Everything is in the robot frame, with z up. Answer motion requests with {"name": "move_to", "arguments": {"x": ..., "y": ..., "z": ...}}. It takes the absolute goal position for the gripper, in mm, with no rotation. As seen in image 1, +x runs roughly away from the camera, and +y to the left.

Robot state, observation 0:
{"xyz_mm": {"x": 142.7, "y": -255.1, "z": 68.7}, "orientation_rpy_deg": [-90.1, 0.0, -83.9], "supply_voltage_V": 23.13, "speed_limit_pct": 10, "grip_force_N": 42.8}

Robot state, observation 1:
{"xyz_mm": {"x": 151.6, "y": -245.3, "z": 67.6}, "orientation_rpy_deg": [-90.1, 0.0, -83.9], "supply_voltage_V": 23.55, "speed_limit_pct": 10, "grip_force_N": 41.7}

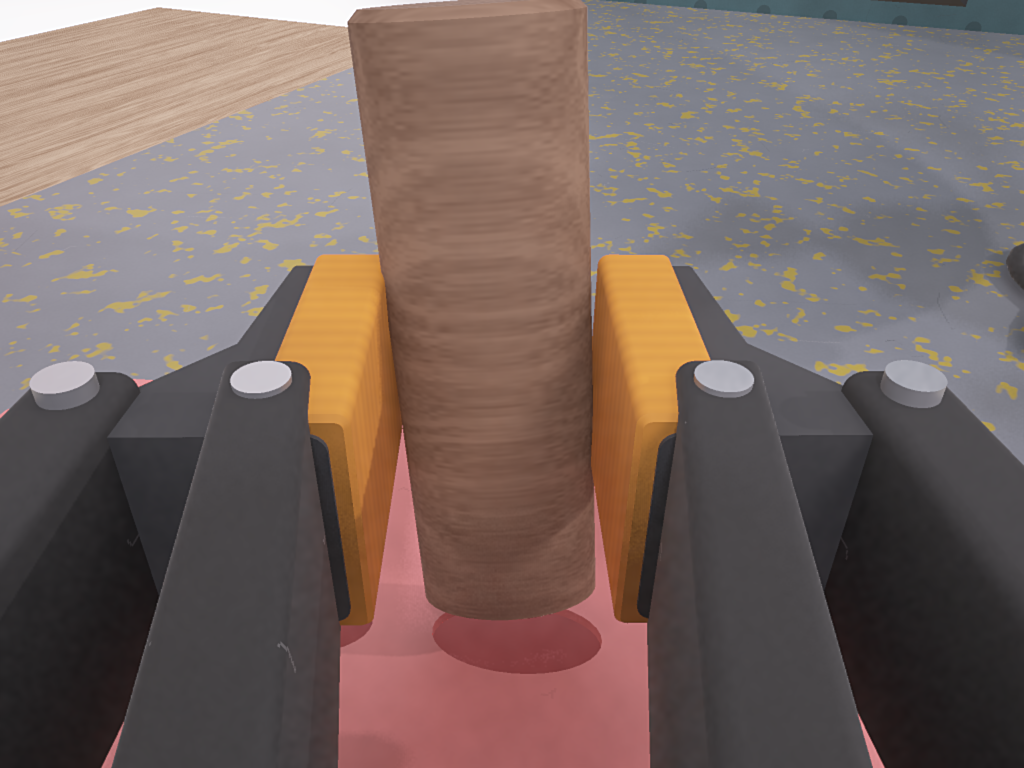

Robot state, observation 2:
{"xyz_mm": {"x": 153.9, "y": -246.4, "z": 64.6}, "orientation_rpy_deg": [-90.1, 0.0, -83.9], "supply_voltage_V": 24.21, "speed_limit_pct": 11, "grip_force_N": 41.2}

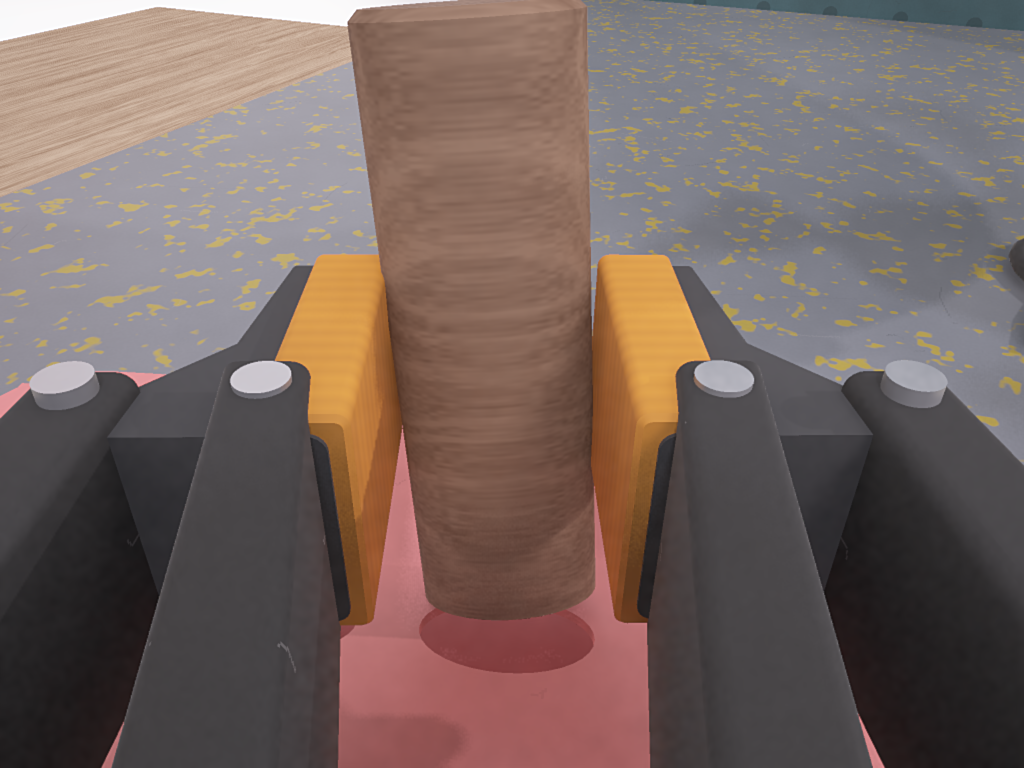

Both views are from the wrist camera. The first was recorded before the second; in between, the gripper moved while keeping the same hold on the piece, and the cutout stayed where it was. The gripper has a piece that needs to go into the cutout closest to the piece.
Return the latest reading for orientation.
[-90.1, 0.0, -83.9]
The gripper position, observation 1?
{"x": 151.6, "y": -245.3, "z": 67.6}
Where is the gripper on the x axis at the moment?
153.9
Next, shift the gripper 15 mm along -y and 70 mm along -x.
{"name": "move_to", "arguments": {"x": 83.9, "y": -261.4, "z": 64.6}}
